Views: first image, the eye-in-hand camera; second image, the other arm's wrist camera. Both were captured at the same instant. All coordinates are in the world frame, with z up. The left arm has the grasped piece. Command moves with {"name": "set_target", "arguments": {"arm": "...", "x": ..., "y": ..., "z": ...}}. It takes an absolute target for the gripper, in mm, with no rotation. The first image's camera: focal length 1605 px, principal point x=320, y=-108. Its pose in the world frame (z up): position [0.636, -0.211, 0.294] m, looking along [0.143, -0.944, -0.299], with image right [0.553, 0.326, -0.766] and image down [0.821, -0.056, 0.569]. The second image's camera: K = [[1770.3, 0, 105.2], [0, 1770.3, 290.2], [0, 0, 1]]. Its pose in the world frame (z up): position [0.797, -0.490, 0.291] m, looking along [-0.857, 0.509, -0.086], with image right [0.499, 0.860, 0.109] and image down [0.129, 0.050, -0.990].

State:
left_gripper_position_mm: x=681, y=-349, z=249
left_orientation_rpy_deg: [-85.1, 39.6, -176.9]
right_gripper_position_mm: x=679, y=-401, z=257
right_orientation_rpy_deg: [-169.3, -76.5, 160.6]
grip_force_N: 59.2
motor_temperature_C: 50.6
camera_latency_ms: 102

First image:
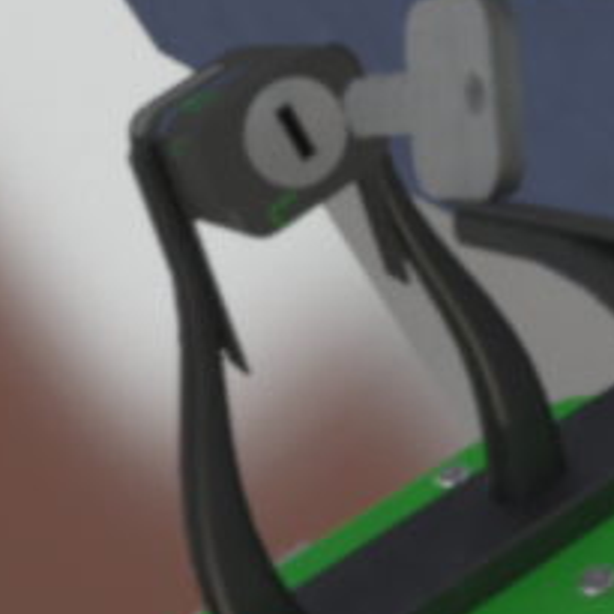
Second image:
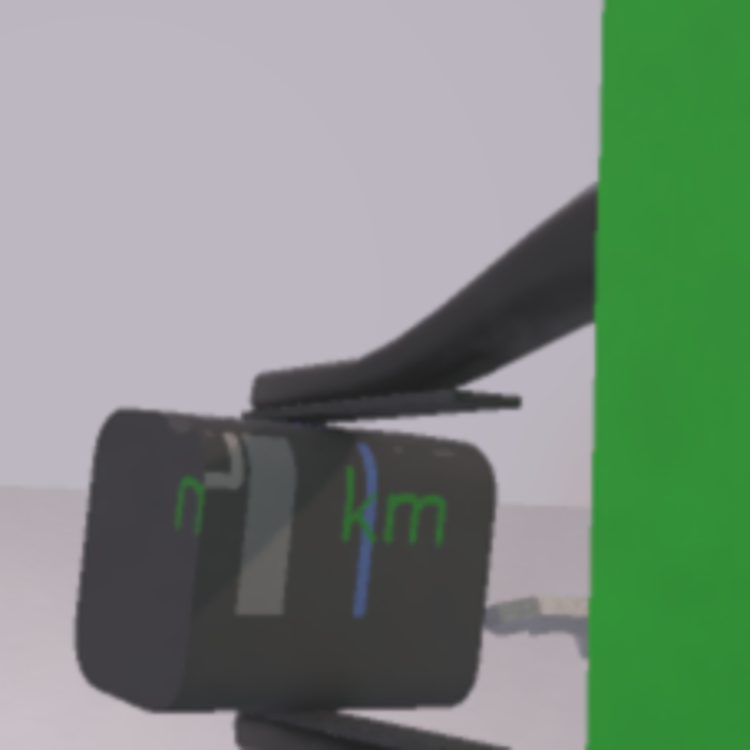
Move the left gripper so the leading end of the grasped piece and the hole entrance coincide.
{"name": "set_target", "arguments": {"arm": "left", "x": 682, "y": -359, "z": 254}}

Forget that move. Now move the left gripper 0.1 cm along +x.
{"name": "set_target", "arguments": {"arm": "left", "x": 682, "y": -349, "z": 249}}

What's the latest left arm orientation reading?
[-85.1, 39.6, -176.9]
